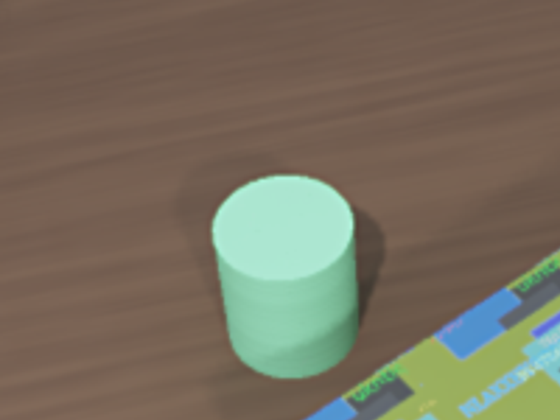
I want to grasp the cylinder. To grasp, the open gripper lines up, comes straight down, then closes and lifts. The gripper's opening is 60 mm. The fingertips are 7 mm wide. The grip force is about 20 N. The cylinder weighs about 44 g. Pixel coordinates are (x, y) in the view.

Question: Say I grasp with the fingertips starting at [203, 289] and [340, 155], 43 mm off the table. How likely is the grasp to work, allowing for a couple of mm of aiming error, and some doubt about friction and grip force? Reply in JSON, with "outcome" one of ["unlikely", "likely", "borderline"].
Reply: {"outcome": "borderline"}
